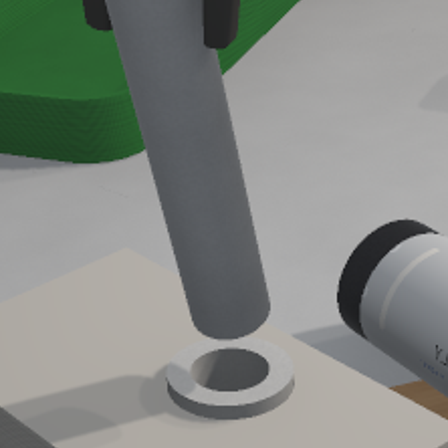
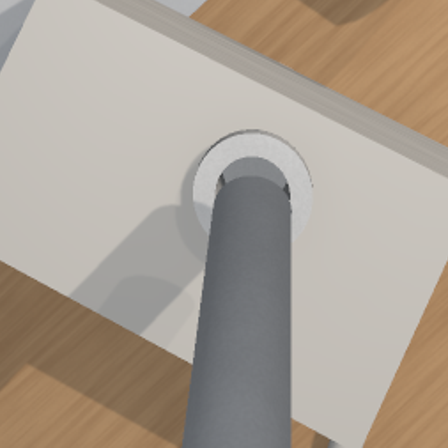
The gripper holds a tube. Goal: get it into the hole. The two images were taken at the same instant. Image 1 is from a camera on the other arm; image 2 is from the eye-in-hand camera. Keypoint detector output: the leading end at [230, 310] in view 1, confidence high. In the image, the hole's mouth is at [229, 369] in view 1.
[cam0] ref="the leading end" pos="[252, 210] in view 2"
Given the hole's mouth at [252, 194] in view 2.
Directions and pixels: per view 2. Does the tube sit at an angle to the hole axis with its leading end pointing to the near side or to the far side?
near side

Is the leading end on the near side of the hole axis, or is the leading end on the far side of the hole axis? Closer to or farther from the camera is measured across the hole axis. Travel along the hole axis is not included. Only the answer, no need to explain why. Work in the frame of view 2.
near side

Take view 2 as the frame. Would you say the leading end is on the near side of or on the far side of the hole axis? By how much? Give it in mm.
1.1 mm to the near side

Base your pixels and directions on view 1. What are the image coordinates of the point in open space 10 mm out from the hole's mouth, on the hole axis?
[227, 330]

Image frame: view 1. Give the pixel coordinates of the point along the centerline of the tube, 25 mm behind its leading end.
[210, 226]

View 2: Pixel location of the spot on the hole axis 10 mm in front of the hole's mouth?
[250, 209]

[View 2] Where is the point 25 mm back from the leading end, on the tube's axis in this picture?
[247, 292]

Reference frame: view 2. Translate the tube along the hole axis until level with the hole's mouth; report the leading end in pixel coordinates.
[254, 190]

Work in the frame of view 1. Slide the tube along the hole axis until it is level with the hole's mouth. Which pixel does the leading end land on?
[233, 367]

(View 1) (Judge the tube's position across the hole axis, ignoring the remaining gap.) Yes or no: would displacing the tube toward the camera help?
Yes
